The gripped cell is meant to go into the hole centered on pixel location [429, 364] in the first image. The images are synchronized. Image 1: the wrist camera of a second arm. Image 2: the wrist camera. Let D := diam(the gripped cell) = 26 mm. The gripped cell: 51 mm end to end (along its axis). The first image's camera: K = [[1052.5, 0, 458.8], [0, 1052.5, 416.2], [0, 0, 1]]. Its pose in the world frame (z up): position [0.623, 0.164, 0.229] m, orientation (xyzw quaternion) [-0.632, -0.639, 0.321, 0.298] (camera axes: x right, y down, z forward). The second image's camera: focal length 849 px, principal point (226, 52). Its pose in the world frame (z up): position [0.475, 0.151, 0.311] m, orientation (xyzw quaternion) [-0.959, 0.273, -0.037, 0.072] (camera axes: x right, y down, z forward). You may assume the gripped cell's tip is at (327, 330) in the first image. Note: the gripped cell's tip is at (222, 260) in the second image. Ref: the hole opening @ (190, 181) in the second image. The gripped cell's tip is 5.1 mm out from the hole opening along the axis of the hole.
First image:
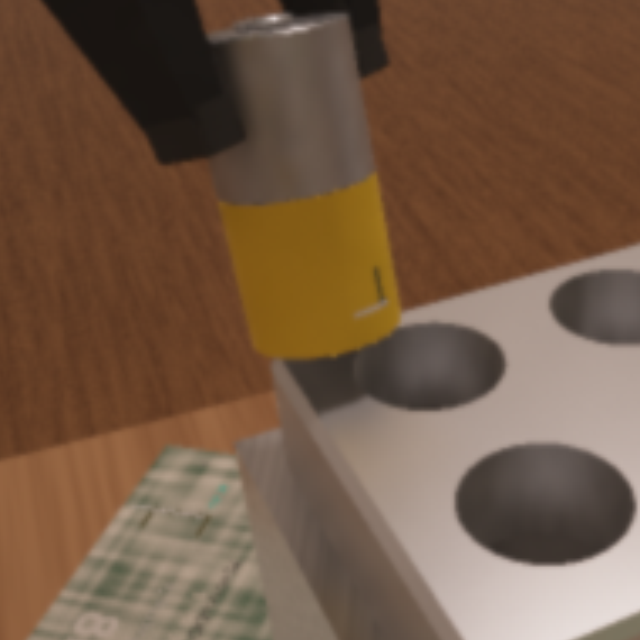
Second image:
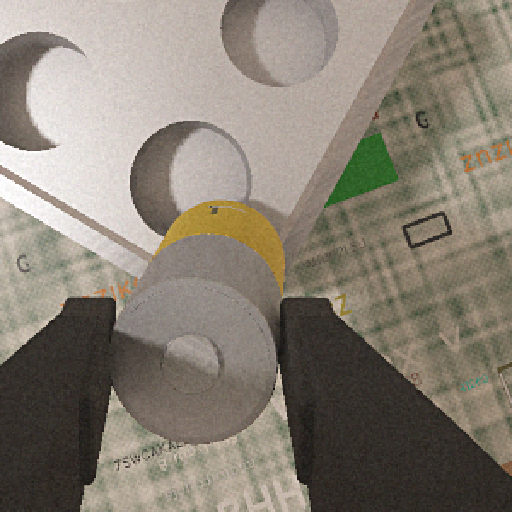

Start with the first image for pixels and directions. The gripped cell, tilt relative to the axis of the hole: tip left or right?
right

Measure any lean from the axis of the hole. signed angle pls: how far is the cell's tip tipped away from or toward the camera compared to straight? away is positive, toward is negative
-13°

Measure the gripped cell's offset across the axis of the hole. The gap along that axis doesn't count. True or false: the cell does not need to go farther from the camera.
True

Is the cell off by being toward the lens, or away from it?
Away from the lens, 5 mm.
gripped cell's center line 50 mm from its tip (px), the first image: (263, 27)
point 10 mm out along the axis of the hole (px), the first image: (427, 315)
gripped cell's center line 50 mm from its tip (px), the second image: (191, 362)
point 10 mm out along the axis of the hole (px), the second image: (190, 181)
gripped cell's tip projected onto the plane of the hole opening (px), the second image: (222, 258)
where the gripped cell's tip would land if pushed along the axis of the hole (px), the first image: (330, 355)
